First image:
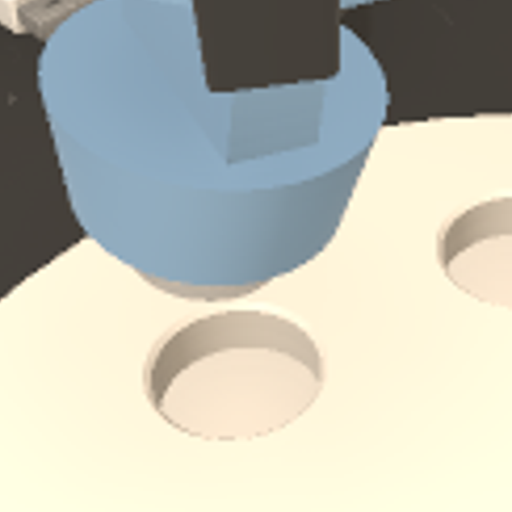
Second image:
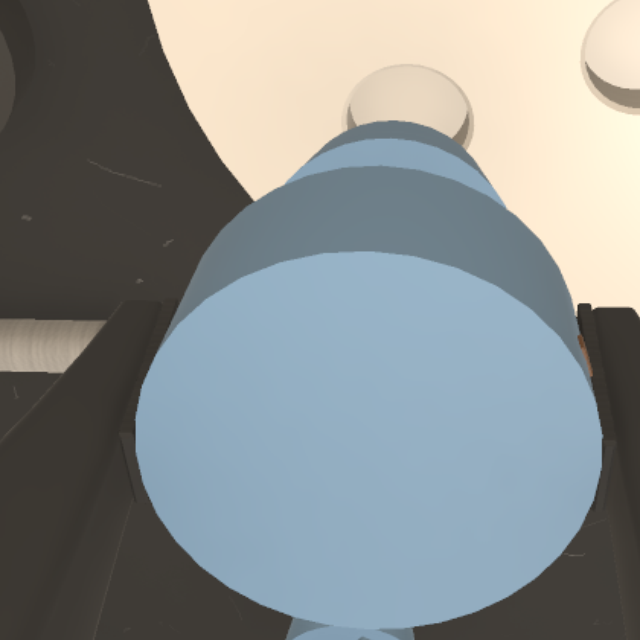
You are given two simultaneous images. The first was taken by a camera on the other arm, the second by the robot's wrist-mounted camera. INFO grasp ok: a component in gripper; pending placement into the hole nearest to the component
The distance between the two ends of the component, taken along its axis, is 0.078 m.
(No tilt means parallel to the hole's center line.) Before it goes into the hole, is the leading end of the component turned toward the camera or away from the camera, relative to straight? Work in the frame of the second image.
away
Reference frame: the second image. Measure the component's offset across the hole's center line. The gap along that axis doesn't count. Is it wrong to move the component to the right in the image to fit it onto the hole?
No
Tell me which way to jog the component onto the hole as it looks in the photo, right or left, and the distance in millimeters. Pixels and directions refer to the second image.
Right, 1 millimeter
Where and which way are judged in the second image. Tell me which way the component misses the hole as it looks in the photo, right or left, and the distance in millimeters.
Left, 1 millimeter
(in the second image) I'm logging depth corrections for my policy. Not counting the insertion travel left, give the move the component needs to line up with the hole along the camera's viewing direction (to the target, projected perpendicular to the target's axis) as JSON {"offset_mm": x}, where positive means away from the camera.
{"offset_mm": -2}
